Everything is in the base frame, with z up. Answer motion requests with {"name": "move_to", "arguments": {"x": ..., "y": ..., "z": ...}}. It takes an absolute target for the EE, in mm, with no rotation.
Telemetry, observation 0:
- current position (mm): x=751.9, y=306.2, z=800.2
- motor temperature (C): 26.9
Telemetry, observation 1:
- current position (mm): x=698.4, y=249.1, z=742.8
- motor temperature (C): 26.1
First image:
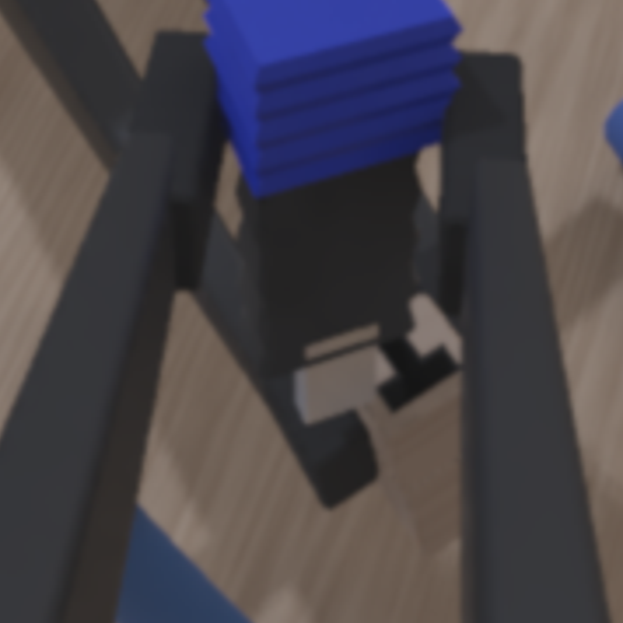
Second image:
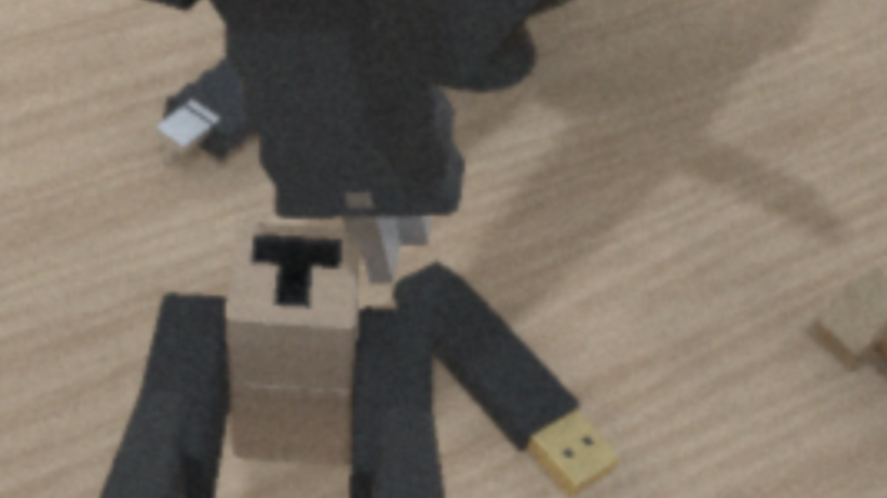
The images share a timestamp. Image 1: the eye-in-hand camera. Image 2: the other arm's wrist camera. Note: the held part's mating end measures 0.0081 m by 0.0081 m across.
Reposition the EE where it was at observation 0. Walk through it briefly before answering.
Now at x=698.4, y=249.1, z=742.8
Move by x=53.5, y=57.1, z=57.4
x: 698.4 + 53.5 = 751.9
y: 249.1 + 57.1 = 306.2
z: 742.8 + 57.4 = 800.2
So: {"name": "move_to", "arguments": {"x": 751.9, "y": 306.2, "z": 800.2}}
